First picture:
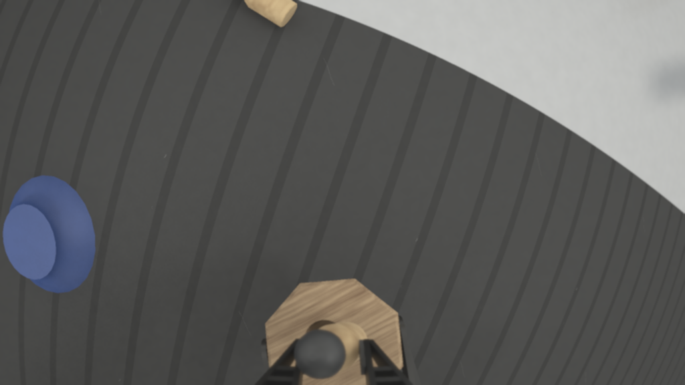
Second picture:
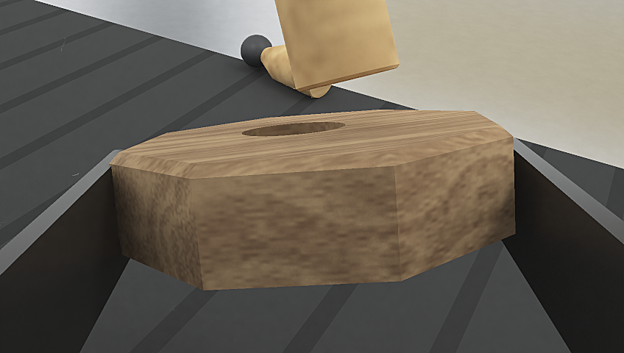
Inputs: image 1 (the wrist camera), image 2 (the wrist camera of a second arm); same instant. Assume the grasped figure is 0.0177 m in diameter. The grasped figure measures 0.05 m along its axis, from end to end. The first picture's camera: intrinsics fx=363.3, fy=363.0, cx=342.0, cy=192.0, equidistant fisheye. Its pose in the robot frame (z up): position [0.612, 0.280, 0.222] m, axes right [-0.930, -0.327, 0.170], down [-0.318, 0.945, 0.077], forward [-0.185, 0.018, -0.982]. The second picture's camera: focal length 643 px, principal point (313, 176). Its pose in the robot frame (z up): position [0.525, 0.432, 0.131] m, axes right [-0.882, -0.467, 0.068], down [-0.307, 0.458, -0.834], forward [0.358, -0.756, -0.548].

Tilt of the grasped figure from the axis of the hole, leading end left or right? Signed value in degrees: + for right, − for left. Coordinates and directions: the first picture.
9.5
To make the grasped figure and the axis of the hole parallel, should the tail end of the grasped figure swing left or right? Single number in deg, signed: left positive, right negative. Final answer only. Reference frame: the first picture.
-9.5
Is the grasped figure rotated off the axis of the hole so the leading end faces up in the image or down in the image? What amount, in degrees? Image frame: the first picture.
down, 1.9°
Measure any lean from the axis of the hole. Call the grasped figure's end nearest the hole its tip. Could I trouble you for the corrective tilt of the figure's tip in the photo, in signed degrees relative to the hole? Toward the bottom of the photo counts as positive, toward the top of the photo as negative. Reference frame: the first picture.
-1.9°
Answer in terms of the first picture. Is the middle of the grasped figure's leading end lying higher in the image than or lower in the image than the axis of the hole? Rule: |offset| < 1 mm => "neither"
neither
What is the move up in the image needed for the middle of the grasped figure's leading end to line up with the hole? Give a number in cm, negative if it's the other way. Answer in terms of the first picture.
0.03
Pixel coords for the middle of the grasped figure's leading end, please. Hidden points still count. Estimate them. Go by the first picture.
(346, 342)
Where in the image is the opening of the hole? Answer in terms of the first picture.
(324, 339)
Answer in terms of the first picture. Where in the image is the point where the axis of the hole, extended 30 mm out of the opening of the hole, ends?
(317, 348)
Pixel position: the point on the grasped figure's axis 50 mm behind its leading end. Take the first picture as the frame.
(313, 357)
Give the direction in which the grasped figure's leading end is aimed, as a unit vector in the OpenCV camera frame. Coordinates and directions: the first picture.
[0.20, 0.31, 0.93]
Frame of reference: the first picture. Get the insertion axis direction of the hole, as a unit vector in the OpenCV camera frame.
[0.04, 0.28, 0.96]
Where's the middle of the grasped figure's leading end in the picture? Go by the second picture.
(348, 79)
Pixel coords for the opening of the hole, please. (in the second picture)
(293, 128)
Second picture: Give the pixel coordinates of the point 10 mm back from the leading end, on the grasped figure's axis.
(334, 20)
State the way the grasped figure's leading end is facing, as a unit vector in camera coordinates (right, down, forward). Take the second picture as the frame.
[0.23, 0.96, 0.12]
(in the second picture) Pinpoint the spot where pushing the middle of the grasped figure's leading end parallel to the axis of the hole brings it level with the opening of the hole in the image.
(351, 125)
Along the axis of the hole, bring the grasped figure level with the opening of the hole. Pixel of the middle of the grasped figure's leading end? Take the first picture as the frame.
(347, 340)
